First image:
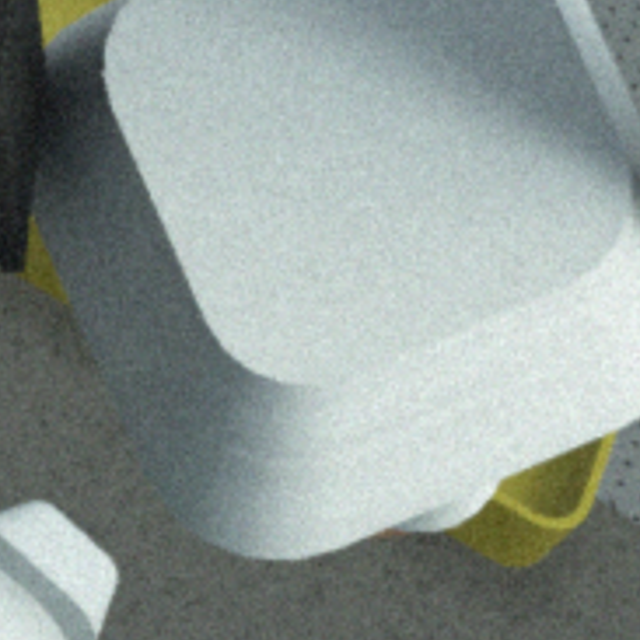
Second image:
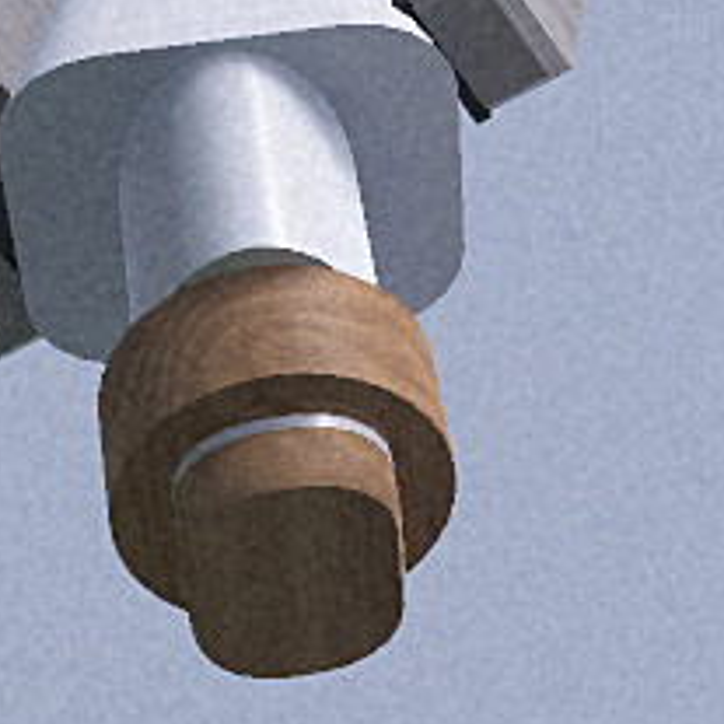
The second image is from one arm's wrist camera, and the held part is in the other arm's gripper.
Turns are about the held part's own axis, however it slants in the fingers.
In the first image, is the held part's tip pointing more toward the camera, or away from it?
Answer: Away

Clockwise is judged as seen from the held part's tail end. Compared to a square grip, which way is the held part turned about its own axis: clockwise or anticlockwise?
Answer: Anticlockwise

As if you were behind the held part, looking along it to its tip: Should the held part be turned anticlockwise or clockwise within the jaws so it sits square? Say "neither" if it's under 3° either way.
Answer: Clockwise

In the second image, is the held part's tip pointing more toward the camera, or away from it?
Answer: Toward

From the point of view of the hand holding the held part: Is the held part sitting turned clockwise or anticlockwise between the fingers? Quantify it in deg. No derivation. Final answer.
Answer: Anticlockwise, 28°

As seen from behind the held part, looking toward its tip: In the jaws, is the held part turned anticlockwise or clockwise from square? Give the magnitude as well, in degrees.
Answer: Anticlockwise, 28°
